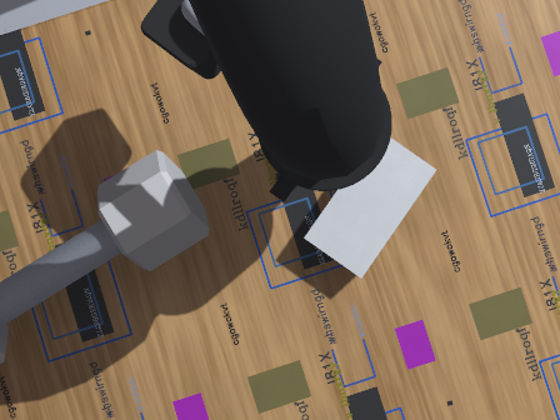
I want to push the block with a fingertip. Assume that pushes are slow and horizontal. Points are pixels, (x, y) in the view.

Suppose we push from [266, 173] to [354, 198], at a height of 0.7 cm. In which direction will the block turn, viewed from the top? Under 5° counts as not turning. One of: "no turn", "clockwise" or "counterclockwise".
no turn
